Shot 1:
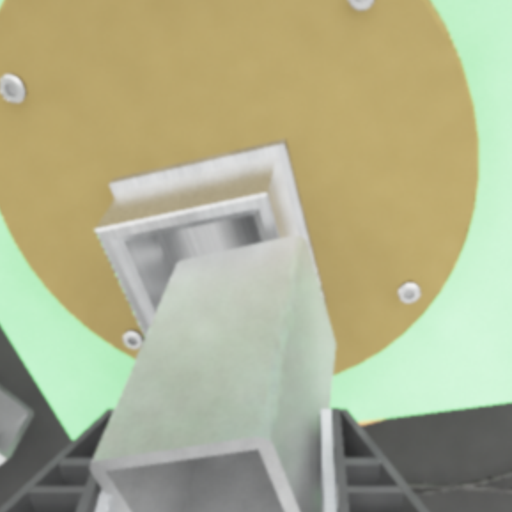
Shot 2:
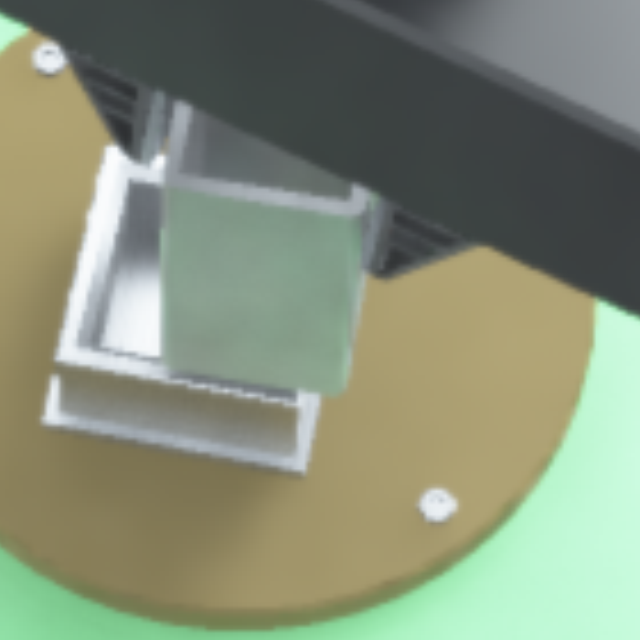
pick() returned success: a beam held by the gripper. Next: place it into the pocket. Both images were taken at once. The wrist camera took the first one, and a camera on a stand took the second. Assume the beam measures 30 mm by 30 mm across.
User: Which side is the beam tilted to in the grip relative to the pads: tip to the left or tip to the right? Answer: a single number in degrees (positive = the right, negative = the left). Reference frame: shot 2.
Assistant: 5
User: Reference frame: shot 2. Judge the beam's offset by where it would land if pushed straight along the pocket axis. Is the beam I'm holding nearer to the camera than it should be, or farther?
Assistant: It's nearer than it should be.
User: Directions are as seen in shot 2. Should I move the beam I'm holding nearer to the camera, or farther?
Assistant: I should move it farther.
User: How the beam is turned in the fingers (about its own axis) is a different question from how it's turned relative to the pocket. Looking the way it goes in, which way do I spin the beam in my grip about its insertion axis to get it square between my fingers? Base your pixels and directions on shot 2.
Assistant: Clockwise
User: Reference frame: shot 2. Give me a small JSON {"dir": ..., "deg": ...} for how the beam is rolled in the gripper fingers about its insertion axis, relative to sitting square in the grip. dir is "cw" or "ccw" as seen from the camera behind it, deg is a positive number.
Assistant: {"dir": "ccw", "deg": 16}
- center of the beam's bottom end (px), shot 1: [258, 308]
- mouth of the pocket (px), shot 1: [208, 293]
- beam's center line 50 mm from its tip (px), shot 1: [221, 460]
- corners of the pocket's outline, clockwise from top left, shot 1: [121, 245], [252, 218], [288, 337], [171, 356]
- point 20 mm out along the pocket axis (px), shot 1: [191, 343]
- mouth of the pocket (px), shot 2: [201, 272]
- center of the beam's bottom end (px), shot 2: [266, 298]
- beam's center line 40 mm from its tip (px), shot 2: [274, 183]
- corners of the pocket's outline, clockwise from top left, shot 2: [128, 172], [312, 206], [276, 374], [89, 338]
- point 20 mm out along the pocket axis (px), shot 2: [203, 216]
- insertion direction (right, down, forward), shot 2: [0.01, 0.43, 0.90]
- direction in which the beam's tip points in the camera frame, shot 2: [0.01, 0.43, 0.90]
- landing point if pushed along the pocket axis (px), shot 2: [266, 307]
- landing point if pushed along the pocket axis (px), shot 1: [260, 300]
